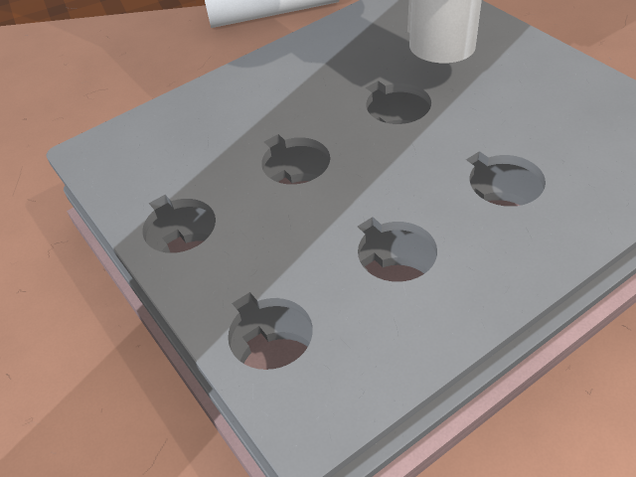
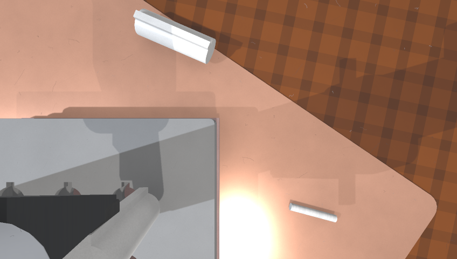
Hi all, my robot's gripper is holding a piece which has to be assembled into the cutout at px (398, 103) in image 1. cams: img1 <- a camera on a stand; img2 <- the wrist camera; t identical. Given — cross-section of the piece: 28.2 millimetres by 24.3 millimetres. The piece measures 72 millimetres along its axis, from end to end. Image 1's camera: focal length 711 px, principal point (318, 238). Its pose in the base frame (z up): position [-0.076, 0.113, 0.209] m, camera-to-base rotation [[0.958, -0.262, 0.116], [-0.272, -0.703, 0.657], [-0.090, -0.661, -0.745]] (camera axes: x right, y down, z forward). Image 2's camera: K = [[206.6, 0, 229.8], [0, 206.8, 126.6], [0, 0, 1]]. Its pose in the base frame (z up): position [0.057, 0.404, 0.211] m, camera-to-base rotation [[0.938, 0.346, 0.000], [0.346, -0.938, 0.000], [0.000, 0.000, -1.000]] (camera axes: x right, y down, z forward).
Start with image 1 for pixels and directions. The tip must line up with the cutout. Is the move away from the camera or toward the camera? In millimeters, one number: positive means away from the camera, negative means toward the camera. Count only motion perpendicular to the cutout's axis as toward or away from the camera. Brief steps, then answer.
Image 1: tip at (442, 45), cutout at (398, 103)
Image 2: tip at (143, 208), cutout at (125, 201)
Let g be the gap along the axis, d the offset away from image 1's camera, and s the offset to the right in image 1
s ≈ 15.8 mm
In image 1 it looks 20.7 mm out along the axis: 0.79 g + 0.61 d - 0.02 s = 20.7
In image 2 it looks -6.8 mm out along the axis: 0.53 g - 0.83 d - 0.18 s = -6.8
Solving: g = 15.4 mm, d = 14.6 mm
Answer: -14.6
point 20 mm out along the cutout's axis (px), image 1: (398, 58)
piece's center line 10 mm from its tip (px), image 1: (444, 20)
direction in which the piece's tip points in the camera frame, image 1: [0.04, 0.70, 0.71]
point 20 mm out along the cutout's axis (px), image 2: (111, 211)
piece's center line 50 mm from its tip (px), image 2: (109, 245)
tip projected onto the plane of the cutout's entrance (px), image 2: (151, 201)
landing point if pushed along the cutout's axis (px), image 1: (440, 79)

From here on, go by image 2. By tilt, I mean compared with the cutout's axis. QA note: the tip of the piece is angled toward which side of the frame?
Left
